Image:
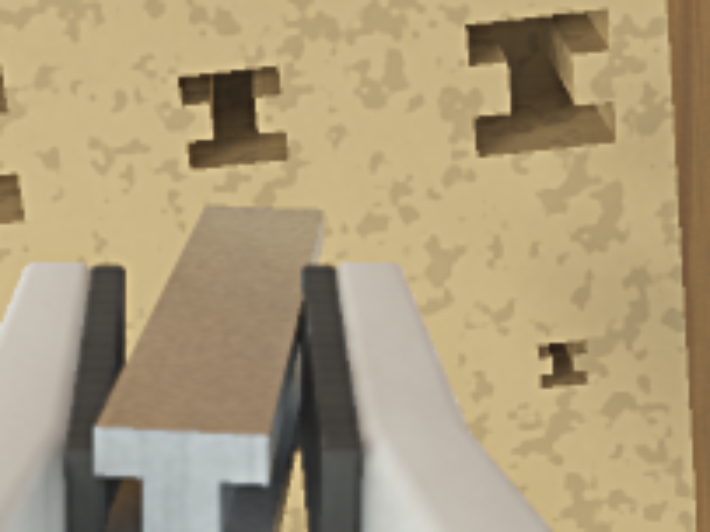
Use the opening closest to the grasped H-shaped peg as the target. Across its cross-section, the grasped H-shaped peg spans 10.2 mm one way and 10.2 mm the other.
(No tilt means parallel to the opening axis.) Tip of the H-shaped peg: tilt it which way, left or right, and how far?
6° to the left
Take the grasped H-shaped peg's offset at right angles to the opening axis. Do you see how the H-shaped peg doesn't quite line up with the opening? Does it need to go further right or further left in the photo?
It needs to go further left.
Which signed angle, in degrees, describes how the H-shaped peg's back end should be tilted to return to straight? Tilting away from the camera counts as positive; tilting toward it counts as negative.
+8°
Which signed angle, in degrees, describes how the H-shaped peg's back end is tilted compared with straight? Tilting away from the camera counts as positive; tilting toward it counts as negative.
-8°
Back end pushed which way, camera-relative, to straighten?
Away from the camera.
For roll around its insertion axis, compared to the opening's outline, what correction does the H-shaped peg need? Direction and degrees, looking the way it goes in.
Counterclockwise 7°
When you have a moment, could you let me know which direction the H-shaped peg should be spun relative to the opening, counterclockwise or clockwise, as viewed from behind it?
Counterclockwise
